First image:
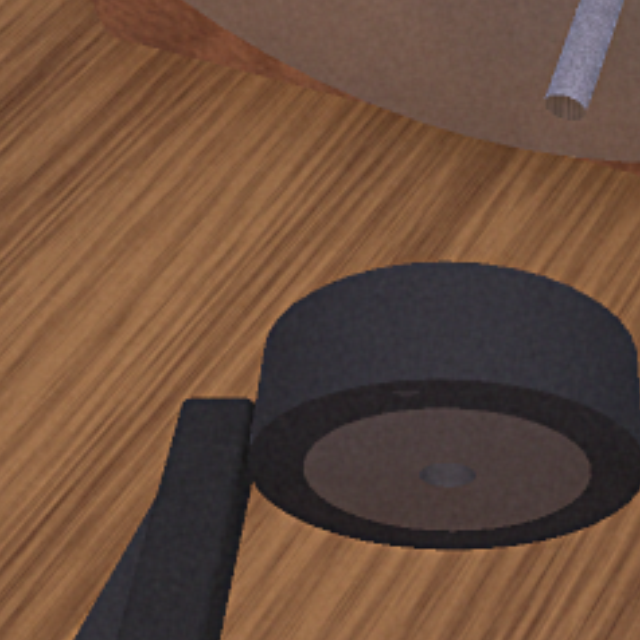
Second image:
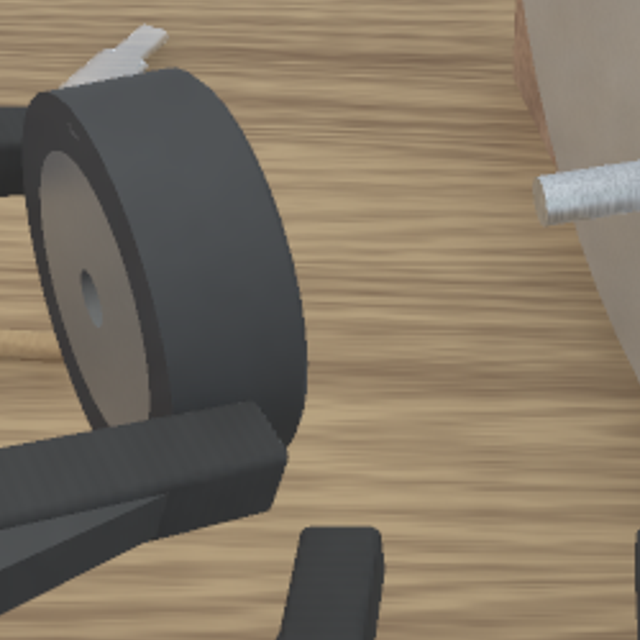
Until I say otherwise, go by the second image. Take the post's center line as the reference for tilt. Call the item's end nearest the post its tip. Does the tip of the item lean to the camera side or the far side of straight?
It leans to the far side, by 19°.
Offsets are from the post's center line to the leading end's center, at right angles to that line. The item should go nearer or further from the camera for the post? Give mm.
Nearer, 5.8 mm.
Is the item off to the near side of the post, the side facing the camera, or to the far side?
far
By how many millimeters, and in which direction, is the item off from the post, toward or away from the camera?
5.8 mm away from the camera
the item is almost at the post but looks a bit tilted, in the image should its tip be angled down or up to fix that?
its tip should be angled down.
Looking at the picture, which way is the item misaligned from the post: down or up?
Down
